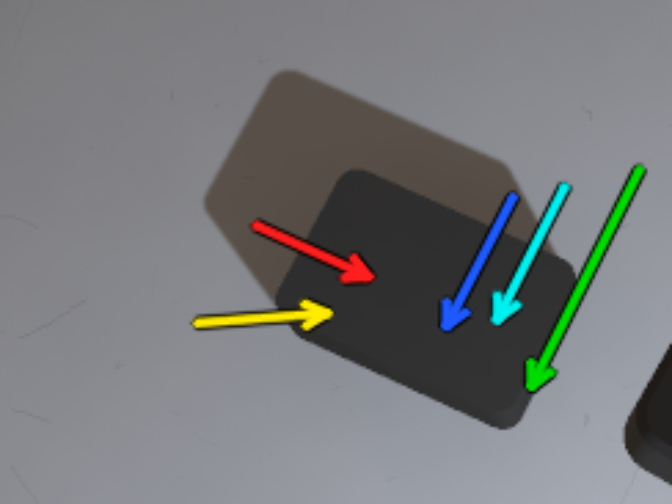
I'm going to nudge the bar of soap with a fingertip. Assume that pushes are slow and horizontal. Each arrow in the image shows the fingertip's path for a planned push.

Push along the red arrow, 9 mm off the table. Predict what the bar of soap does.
It slides along with almost no turn.
